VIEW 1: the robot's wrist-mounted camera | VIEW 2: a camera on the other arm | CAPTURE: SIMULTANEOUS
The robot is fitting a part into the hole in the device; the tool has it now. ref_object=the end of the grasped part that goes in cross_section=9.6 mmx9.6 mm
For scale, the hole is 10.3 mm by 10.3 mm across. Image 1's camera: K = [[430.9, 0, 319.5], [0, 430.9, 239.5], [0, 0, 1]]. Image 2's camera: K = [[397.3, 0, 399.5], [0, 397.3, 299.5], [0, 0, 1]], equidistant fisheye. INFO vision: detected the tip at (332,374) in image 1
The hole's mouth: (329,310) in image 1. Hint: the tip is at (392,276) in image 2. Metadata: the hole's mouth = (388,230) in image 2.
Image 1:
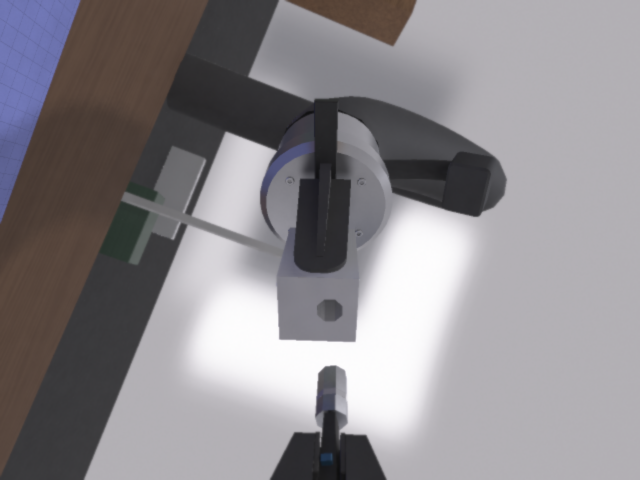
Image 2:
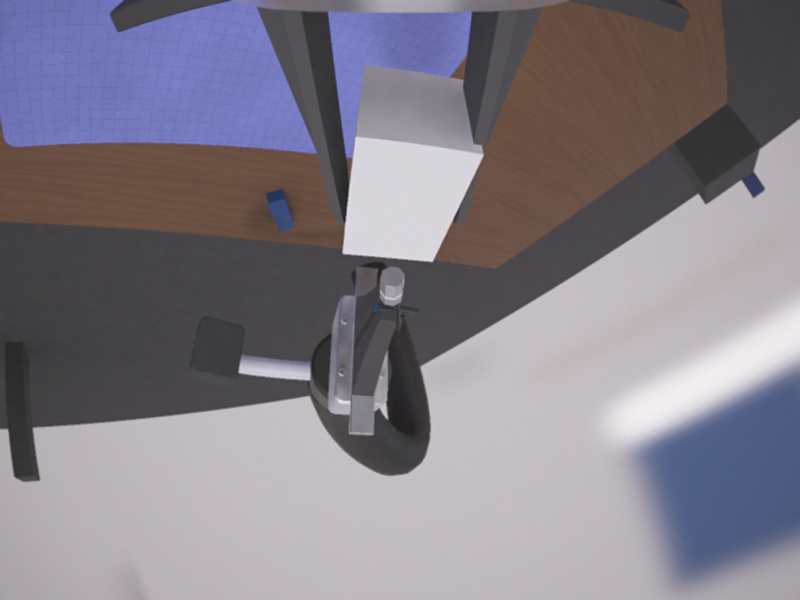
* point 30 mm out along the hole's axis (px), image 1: (327,359)
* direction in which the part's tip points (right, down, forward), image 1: [0.04, -0.51, 0.86]
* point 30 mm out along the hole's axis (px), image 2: (377,271)
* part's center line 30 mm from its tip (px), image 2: (390,306)
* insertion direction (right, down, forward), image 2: [0.17, -0.42, -0.89]
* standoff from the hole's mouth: 30.0 mm
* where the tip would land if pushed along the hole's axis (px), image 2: (406,235)
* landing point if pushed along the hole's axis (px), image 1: (333,324)

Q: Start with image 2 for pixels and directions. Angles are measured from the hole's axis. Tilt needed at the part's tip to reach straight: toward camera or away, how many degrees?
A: Away, 2°

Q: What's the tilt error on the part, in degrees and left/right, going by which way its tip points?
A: 7° left

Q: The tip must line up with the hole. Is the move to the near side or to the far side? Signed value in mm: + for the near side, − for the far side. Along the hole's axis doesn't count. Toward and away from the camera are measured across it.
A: -0.2

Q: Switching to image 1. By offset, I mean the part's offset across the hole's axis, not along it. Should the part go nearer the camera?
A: Yes
